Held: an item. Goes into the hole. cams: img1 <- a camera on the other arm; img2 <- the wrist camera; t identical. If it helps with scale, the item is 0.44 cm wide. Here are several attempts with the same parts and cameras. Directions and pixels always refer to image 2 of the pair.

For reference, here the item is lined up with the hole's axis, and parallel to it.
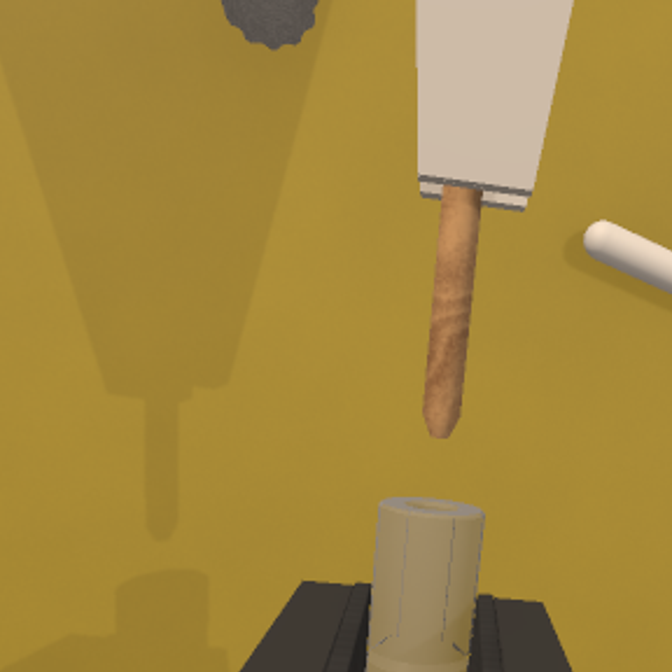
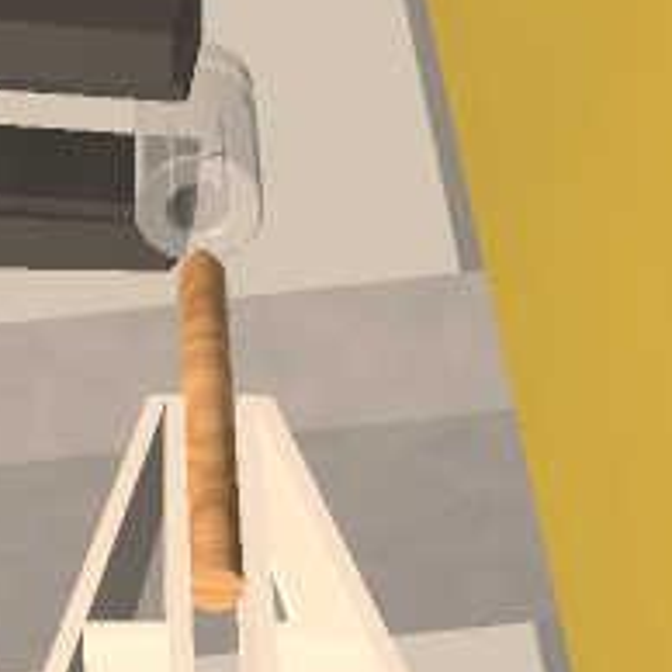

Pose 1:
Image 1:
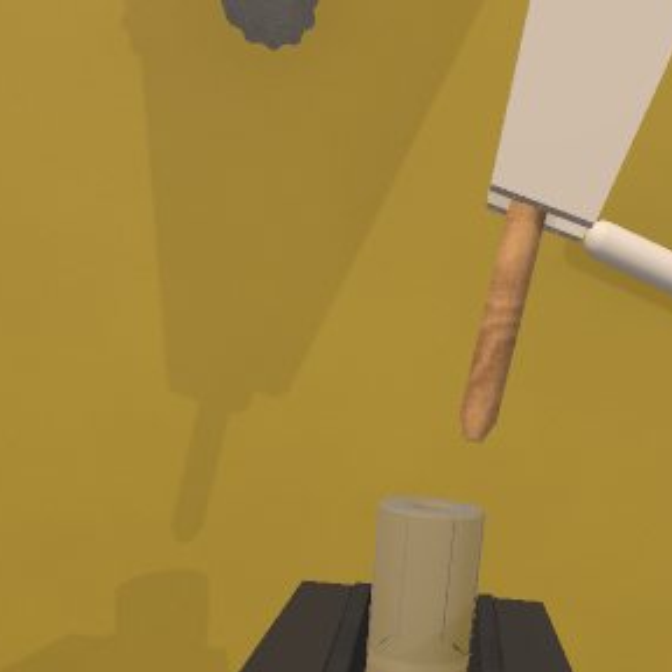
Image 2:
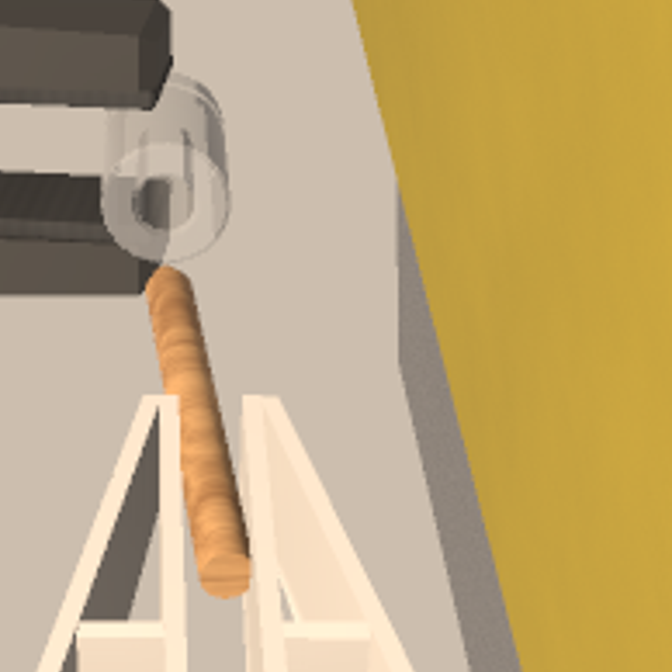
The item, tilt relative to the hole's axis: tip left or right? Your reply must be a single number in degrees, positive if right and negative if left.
-6
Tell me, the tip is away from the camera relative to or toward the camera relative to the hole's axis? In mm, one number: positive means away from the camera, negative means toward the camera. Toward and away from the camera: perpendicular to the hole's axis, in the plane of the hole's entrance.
3.9
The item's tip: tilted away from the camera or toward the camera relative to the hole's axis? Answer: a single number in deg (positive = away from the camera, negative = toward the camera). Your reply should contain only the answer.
-8
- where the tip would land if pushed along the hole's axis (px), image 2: [165, 242]

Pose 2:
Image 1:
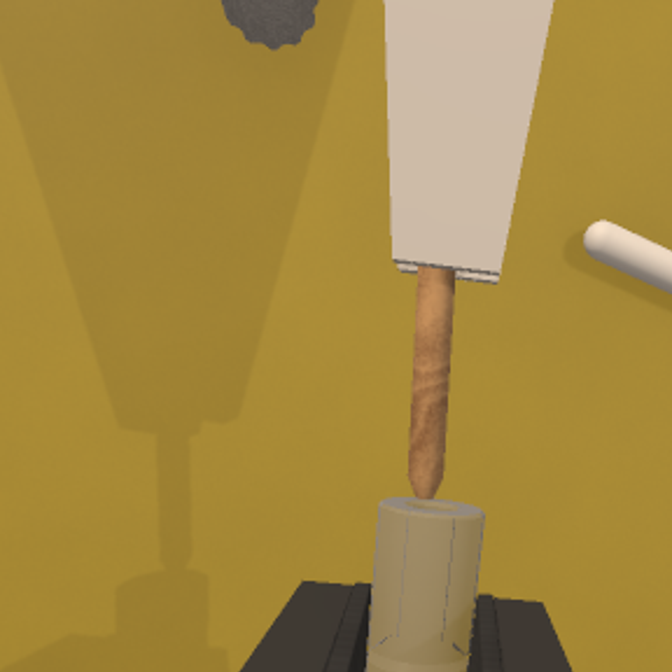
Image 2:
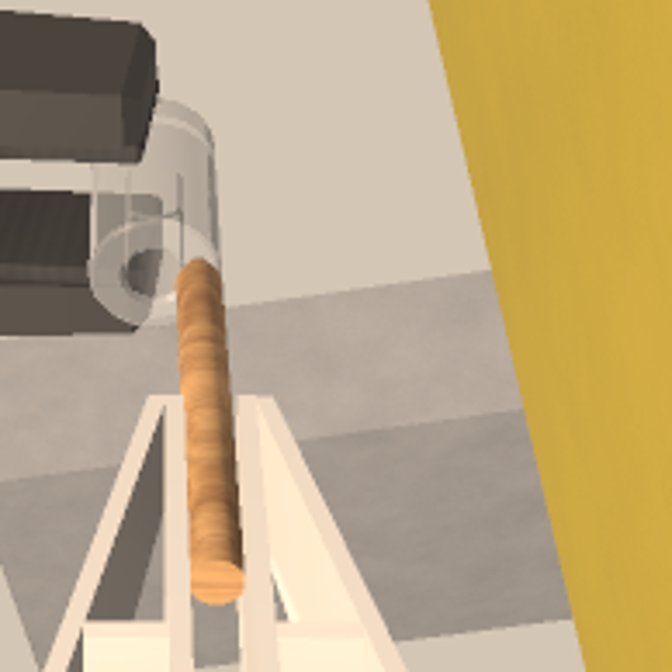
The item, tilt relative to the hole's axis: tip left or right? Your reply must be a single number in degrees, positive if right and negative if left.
-1
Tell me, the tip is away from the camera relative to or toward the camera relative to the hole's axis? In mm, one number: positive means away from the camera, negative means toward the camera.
-1.1
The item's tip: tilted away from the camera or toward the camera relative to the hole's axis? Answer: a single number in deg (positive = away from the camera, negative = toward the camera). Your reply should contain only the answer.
2
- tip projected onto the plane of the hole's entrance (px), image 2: [197, 265]

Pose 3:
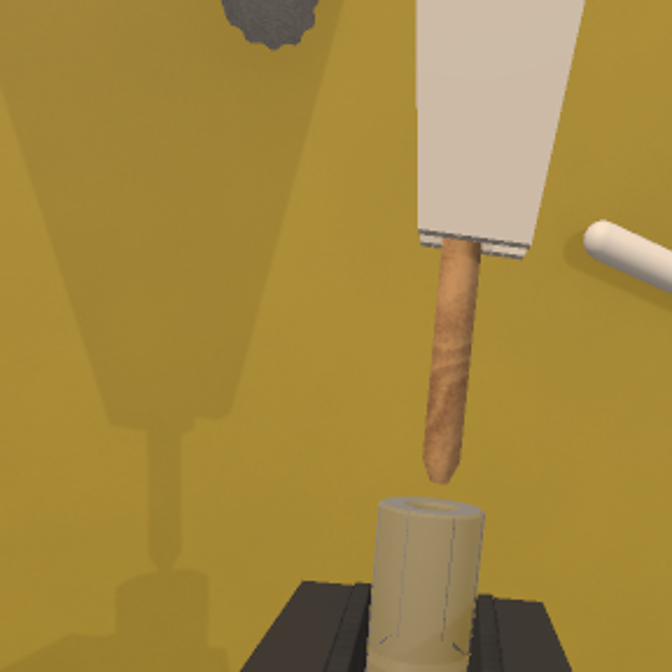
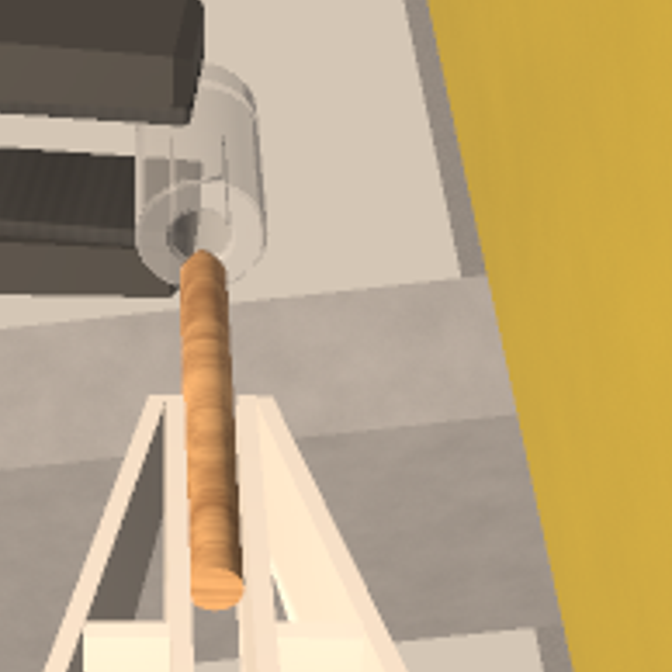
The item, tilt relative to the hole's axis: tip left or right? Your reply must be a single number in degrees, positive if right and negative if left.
0
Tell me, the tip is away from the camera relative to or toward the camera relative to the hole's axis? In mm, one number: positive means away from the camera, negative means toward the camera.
0.5
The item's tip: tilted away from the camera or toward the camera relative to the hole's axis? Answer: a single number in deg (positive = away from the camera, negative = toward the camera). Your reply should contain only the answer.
0
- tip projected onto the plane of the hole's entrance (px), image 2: [201, 241]

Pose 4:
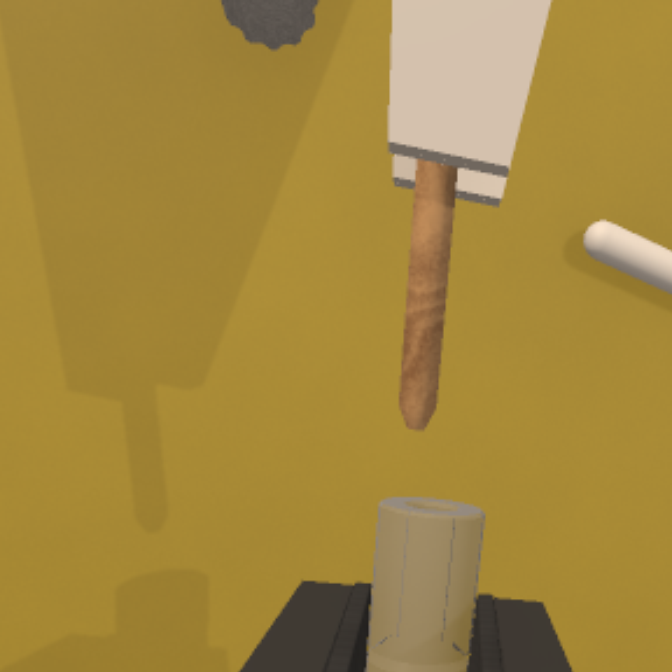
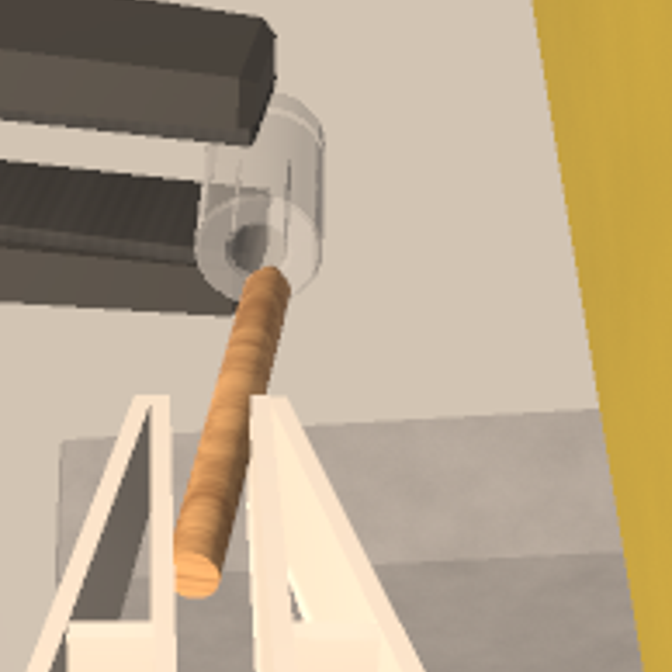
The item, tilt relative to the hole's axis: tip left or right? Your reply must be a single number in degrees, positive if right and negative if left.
6
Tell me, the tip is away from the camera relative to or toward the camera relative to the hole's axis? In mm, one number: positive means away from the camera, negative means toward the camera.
-2.9
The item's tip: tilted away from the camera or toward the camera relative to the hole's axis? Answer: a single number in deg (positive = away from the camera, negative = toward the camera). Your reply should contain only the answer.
0
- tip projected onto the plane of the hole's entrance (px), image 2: [274, 228]
